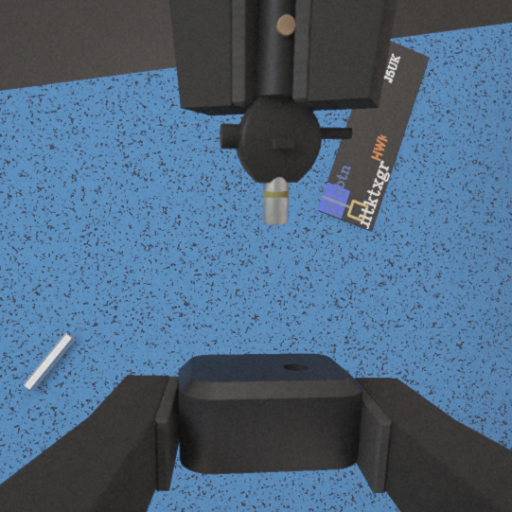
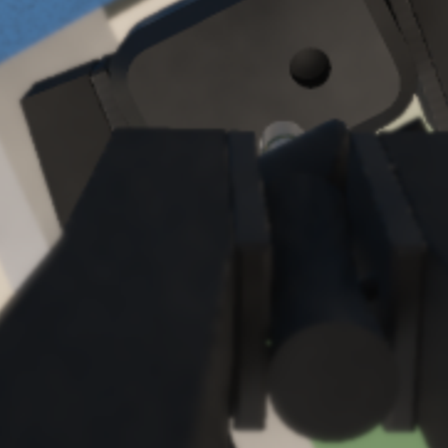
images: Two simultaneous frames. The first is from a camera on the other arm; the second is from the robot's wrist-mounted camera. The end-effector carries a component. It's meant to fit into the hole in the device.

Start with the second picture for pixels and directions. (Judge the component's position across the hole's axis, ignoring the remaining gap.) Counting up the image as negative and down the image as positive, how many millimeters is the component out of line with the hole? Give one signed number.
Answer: +3.1 mm
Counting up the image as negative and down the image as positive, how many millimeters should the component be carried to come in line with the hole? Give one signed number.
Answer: -3.1 mm
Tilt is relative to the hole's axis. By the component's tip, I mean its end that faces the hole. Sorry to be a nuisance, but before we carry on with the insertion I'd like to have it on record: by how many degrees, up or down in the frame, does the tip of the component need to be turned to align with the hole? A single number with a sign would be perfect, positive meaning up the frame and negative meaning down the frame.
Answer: -6°
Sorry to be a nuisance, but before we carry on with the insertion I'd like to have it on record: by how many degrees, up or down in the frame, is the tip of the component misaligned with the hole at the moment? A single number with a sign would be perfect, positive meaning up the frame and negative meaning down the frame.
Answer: +6°
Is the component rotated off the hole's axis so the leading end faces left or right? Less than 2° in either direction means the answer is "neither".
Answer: neither
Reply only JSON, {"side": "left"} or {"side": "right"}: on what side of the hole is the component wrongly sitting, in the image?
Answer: {"side": "left"}
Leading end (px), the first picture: [275, 223]
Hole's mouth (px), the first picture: [296, 367]
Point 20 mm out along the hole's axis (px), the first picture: [300, 261]
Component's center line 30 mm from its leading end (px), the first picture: [280, 26]
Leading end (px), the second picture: [283, 142]
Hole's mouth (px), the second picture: [310, 68]
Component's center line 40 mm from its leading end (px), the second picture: [323, 335]
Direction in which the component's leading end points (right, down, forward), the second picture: [0.00, -0.24, 0.97]
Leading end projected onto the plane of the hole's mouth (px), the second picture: [273, 94]
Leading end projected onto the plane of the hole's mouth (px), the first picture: [270, 369]
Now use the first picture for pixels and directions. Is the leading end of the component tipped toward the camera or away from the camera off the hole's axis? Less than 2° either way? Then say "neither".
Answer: Away
